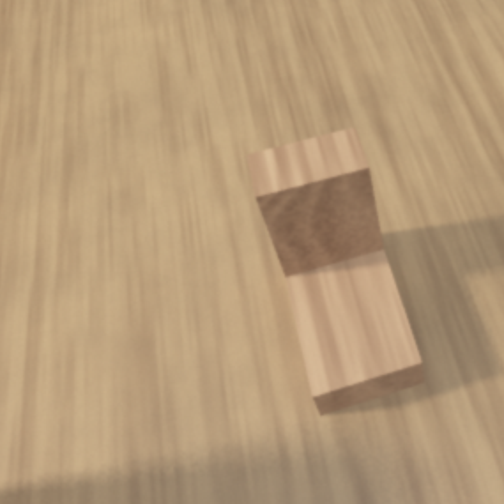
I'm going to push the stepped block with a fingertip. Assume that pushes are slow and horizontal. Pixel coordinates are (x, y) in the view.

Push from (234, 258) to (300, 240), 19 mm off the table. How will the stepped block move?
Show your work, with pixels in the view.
In the view, it goes mostly right.
The center of mass is at (334, 260). Projected to the push's height, it's at (337, 269).
The push's line passes above the center of mass.
Pushing right, above the center of mass, turns it clockwise.
Answer: It slides, and turns clockwise by about 15° (seen from above).
